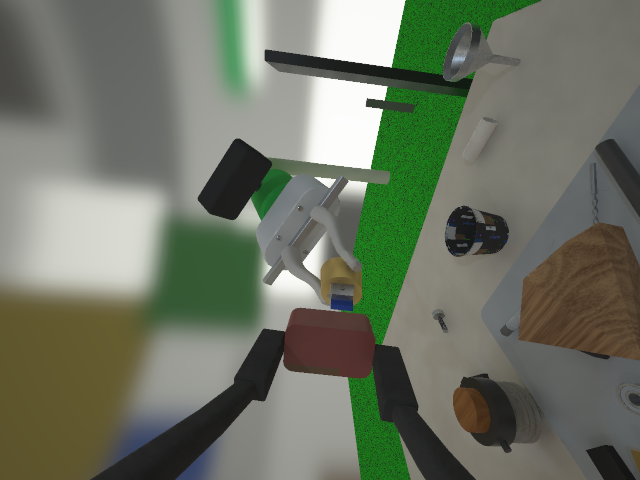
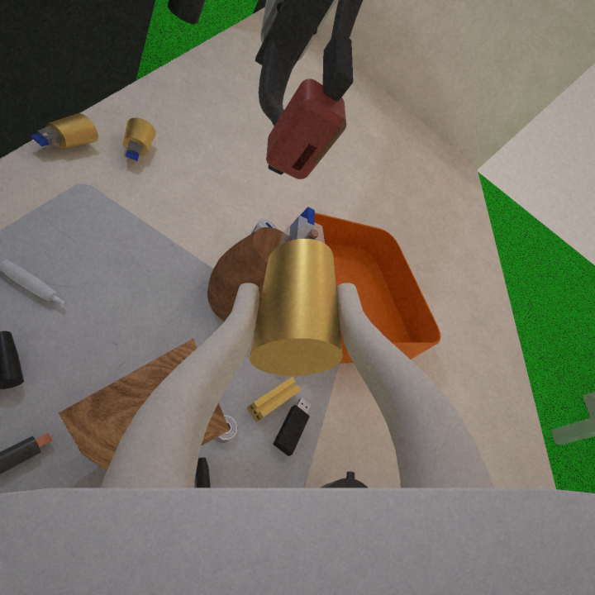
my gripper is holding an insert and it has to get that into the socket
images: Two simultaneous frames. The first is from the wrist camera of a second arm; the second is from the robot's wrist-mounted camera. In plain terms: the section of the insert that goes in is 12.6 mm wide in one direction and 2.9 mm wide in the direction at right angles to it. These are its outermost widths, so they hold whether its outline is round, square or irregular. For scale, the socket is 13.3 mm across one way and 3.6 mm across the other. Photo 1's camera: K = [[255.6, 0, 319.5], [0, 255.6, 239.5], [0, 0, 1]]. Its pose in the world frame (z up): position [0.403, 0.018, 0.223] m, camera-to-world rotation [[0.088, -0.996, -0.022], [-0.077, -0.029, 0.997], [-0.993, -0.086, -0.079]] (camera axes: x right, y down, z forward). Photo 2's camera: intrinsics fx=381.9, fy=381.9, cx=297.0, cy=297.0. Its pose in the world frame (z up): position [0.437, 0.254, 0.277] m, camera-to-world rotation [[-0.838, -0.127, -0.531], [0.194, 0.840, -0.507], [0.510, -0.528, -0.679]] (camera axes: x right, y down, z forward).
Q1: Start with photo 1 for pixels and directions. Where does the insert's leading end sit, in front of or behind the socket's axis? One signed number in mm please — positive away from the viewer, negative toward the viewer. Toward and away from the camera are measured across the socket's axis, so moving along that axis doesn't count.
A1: 1.7
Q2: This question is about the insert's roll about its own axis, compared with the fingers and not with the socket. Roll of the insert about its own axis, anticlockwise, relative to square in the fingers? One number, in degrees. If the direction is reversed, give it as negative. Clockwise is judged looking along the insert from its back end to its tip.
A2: -32
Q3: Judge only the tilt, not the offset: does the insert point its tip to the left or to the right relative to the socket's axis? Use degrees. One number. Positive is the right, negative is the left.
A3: -2
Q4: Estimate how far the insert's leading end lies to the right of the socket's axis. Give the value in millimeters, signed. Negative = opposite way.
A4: 2.8
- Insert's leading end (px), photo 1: (341,307)
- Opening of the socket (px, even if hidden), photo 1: (338,335)
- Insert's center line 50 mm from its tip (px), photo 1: (341,275)
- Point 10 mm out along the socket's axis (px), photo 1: (337,323)
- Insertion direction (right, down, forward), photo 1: [-0.04, 0.20, -0.98]
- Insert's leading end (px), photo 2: (302,217)
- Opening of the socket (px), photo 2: (304,158)
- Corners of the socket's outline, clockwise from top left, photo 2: (309,144), (316,148), (299,171), (291,167)
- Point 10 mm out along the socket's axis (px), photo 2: (304,175)
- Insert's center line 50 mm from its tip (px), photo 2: (296,339)
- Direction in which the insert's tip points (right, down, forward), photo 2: [0.04, -0.86, 0.51]
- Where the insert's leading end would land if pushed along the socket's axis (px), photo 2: (302,164)
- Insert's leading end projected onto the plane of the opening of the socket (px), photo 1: (345,338)
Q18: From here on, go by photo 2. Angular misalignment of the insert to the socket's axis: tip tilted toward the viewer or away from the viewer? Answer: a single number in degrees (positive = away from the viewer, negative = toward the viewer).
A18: -1
